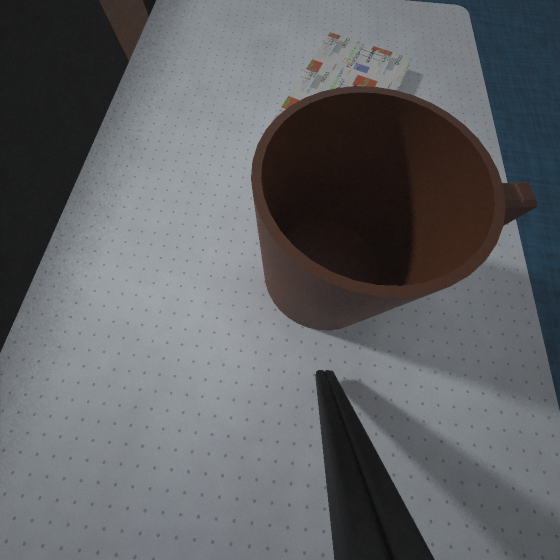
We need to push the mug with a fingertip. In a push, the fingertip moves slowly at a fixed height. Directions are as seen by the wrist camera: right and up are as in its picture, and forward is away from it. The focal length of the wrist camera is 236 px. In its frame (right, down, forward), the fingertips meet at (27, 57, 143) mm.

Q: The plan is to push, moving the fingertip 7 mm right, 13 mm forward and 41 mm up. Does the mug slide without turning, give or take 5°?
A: Yes

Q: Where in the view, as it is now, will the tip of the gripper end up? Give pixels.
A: (330, 303)

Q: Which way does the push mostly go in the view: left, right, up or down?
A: up

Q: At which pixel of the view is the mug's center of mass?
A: (346, 246)

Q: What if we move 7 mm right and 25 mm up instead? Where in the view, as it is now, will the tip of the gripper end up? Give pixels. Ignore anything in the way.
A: (335, 333)
